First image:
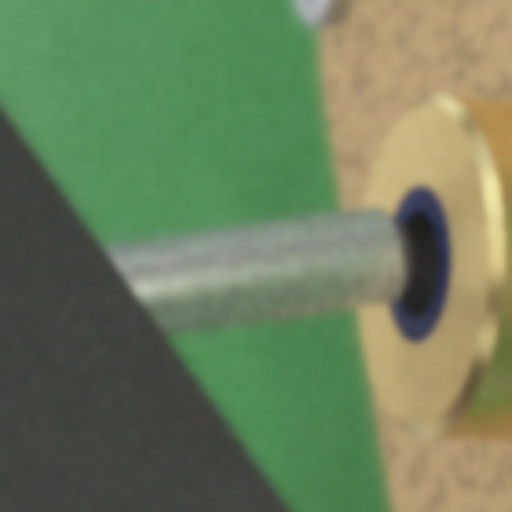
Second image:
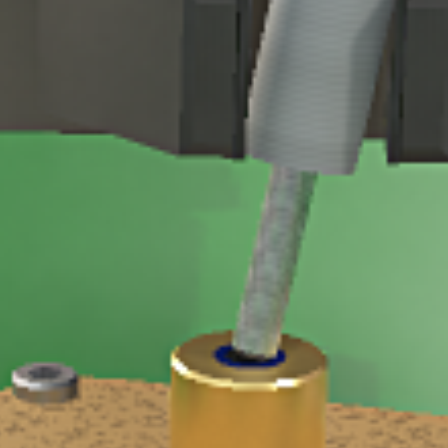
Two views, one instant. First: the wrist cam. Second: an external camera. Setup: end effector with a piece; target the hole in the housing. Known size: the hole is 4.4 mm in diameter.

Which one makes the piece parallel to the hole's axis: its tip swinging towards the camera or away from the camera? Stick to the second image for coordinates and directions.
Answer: away
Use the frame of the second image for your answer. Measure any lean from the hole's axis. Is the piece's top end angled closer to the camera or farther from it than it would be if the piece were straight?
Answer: It's angled farther from the camera.
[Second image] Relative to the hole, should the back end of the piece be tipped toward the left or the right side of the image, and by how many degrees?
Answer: Toward the left side, 10 degrees
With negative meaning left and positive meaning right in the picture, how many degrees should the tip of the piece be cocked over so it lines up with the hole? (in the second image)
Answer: 10°
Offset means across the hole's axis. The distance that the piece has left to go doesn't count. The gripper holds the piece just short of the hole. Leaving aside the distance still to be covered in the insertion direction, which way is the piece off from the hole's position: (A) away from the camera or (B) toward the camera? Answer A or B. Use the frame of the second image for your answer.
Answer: B
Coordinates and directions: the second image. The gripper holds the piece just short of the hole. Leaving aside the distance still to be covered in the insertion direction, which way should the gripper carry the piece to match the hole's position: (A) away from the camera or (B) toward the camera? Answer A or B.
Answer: A
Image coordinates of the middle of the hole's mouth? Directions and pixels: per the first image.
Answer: (417, 263)
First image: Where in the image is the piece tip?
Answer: (399, 252)
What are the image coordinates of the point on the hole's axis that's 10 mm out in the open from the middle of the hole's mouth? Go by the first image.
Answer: (177, 247)
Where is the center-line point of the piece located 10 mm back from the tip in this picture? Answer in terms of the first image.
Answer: (161, 287)
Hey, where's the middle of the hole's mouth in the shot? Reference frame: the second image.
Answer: (249, 356)
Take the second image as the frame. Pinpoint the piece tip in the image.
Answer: (253, 354)
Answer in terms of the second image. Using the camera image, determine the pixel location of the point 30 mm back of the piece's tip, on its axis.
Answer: (327, 24)
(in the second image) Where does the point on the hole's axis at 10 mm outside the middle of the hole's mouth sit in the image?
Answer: (253, 249)
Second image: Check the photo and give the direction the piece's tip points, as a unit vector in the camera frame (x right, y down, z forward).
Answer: [-0.17, 0.94, 0.29]
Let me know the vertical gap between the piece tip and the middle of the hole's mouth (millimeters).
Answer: 0.5 mm
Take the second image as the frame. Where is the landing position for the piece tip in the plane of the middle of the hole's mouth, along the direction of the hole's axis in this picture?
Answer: (252, 359)
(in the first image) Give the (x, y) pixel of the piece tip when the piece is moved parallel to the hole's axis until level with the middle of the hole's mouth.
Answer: (410, 253)
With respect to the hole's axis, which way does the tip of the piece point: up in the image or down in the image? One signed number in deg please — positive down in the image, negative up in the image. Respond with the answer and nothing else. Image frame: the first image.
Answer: -12
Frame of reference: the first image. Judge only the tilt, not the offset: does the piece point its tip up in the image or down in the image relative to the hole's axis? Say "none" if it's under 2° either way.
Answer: up
